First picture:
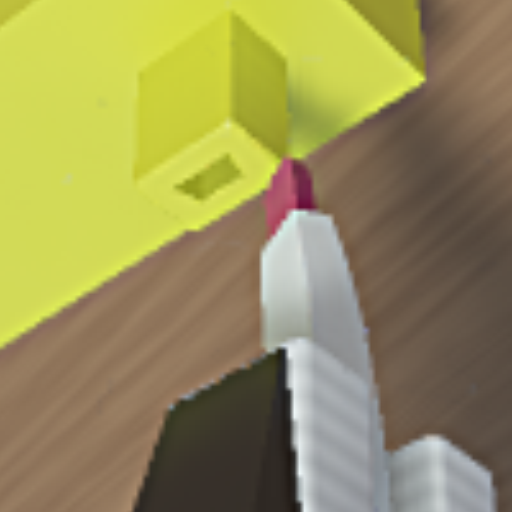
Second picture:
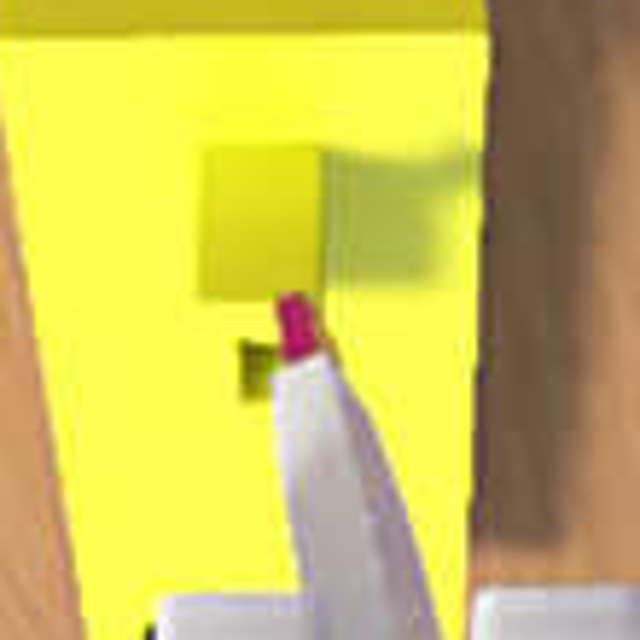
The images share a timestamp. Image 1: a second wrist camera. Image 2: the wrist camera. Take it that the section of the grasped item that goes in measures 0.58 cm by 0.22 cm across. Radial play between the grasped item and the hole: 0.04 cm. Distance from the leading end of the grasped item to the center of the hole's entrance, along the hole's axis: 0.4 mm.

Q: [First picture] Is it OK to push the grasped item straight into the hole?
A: No. Swing the grasped item's rear end 6° left and 7° towards the camera, pivoting on its leading end. Roll it 25° clockwise, as seen from its rear end. Move the grasped item 6.8 mm left and 2.0 mm away from the camera. Then push it straight in.
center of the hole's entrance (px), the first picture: [211, 181]
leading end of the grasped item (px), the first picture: [285, 167]
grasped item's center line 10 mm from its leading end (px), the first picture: [299, 257]
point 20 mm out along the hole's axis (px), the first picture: [211, 349]
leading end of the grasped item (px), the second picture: [302, 307]
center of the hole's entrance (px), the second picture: [261, 374]
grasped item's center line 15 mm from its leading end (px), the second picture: [344, 485]
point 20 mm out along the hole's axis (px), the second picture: [259, 616]
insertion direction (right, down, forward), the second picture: [-0.03, -0.81, 0.58]
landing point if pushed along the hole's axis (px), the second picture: [302, 303]
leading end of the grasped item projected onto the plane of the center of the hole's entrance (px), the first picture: [285, 164]
